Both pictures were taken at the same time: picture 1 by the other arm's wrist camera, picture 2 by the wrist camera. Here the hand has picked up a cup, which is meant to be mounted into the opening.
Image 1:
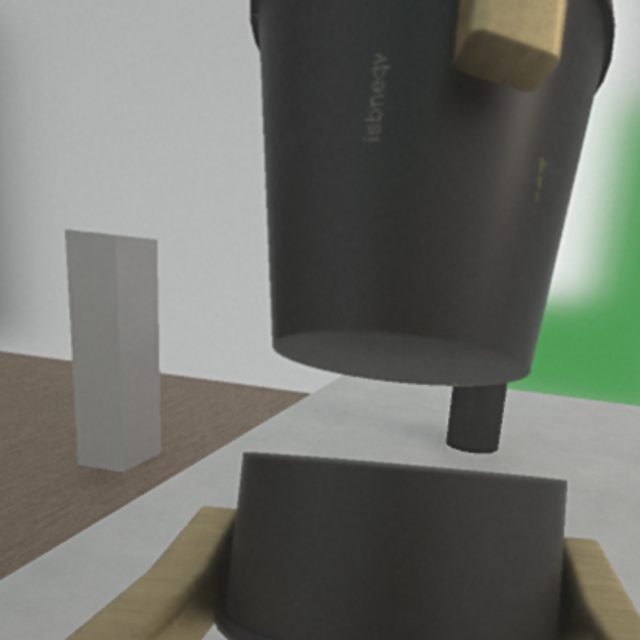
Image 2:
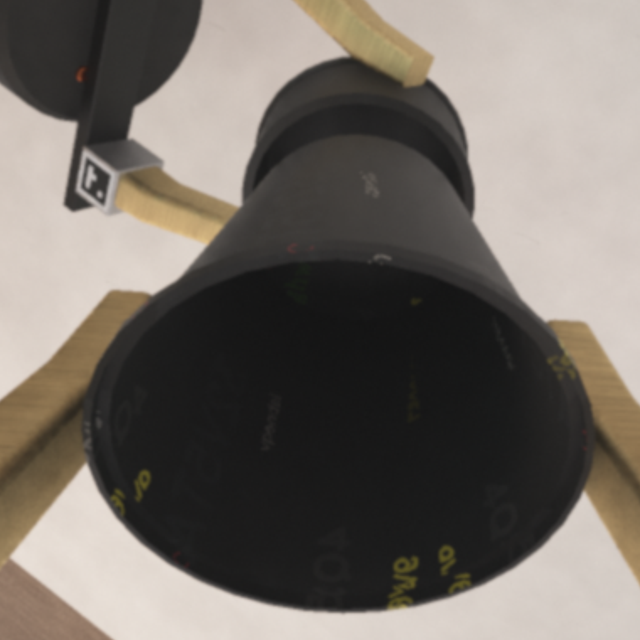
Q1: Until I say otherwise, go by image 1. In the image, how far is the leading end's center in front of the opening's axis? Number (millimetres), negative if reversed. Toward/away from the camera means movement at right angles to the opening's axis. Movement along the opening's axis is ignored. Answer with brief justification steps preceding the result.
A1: Image 1: leading end at (402, 364), opening at (406, 466)
Image 2: leading end at (357, 234), opening at (358, 205)
Let g be the gap along the axis, d the offset away from image 1's camera, and s the offset to the right in image 1
s ≈ -2.4 mm
In image 1 it looks 17.7 mm out along the axis: 1.0 g - 0.01 d = 17.7
In image 2 it looks 0.1 mm across the axis (right is positive): 0.96 d - 0.28 s = 0.1
Solving: g = 17.7 mm, d = -0.6 mm
=> 0.6
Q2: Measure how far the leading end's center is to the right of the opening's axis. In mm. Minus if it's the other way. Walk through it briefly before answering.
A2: Leading end at (402, 364), opening at (406, 466)
Gap along the axis ≈ 17.7 mm
Pushed straight in, it lands at (393, 465)
Its miss has a component of 13.8 px to the left
Scale that way ≈ 5.8 px/mm
Offset = 13.8 / 5.8 = 2.4 mm
=> -2.4
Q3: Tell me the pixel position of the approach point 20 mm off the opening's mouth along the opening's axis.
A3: (417, 353)
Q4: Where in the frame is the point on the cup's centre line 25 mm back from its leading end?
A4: (415, 225)
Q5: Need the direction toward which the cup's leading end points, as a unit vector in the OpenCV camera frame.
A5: [-0.09, 0.99, -0.08]
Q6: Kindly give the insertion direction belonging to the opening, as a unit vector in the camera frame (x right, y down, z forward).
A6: [-0.09, 0.99, -0.08]
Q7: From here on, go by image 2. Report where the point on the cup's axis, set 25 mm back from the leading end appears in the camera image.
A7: (351, 308)
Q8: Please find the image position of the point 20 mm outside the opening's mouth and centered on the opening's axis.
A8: (355, 250)
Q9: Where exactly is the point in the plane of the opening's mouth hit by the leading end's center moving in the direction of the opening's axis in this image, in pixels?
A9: (359, 196)
